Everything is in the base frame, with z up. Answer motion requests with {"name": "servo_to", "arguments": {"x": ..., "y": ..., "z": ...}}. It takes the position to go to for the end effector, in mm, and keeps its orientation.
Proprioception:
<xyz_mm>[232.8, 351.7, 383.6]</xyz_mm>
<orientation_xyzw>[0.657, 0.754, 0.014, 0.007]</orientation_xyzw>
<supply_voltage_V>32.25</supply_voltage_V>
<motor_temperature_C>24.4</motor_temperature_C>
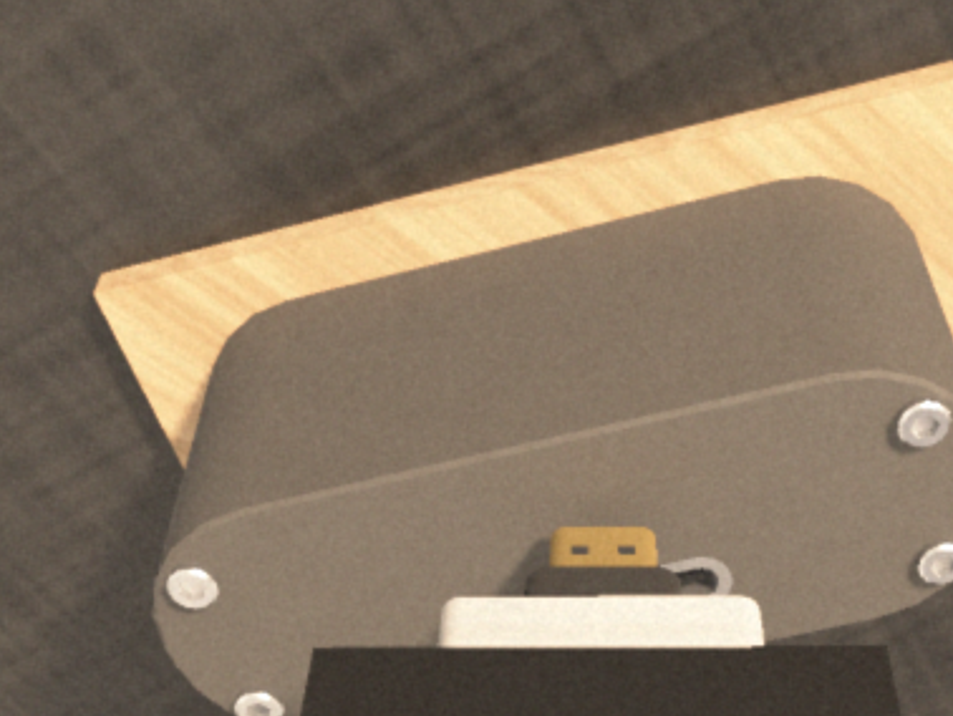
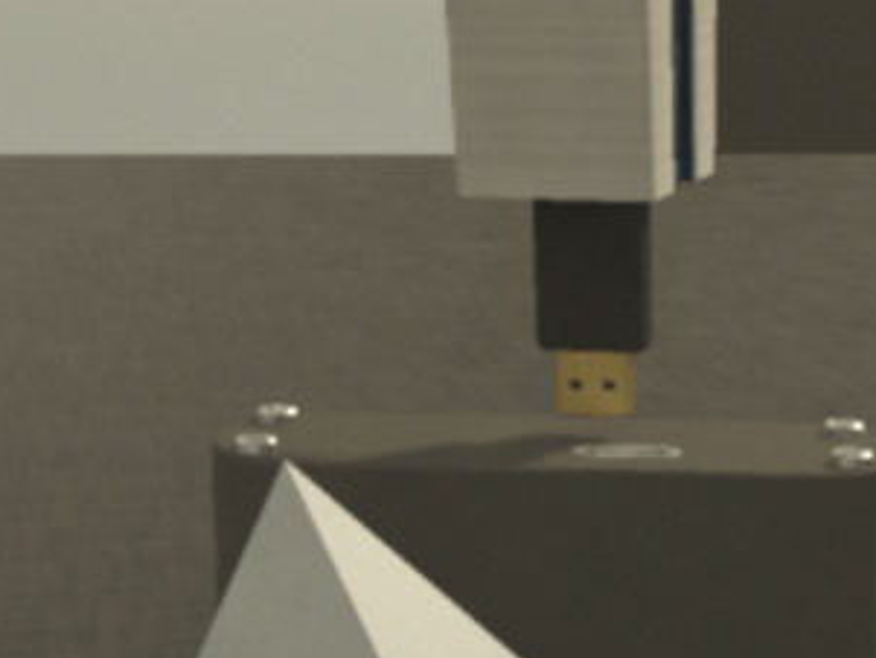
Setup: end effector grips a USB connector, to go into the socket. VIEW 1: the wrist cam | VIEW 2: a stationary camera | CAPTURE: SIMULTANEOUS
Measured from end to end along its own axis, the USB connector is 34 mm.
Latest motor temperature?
24.4 C
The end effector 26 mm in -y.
{"name": "servo_to", "arguments": {"x": 232.8, "y": 325.7, "z": 383.6}}
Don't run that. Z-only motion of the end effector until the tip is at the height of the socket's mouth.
{"name": "servo_to", "arguments": {"x": 232.8, "y": 351.7, "z": 381.5}}
